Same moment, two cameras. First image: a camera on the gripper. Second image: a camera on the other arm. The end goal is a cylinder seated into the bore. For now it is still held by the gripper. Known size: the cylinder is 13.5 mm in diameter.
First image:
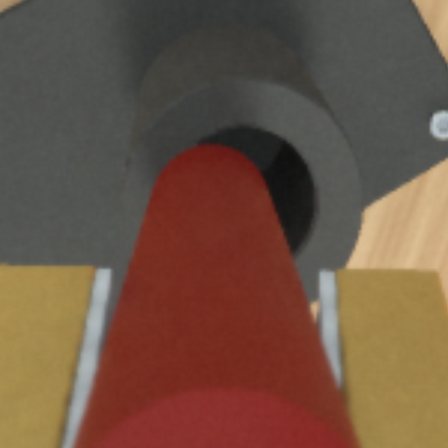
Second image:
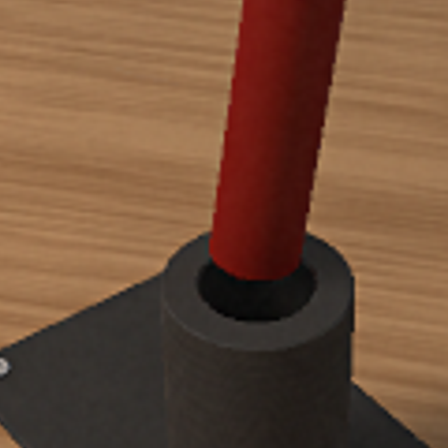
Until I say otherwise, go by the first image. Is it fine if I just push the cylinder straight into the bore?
No. Swing the cylinder's tail end 8° away from the camera, pivoting on its leading end. Shift the cylinder 3.9 mm right. Then push it straight in.
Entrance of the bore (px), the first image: (243, 202)
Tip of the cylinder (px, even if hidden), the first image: (209, 205)
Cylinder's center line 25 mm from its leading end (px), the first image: (210, 248)
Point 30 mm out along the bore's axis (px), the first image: (262, 303)
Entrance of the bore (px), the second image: (257, 282)
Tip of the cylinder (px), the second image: (253, 260)
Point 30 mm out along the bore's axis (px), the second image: (256, 111)
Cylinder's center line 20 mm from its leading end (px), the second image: (271, 146)
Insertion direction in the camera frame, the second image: [0.05, 0.81, 0.58]
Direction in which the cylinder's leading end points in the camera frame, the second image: [-0.08, 0.83, 0.55]
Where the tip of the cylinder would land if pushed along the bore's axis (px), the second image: (253, 264)
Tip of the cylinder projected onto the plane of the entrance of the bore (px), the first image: (209, 202)

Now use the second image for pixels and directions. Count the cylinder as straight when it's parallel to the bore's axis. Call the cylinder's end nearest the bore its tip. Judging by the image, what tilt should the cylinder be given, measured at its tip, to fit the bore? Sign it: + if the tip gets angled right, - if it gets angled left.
7°

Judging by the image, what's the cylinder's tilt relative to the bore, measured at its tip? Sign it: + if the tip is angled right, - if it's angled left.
-7°
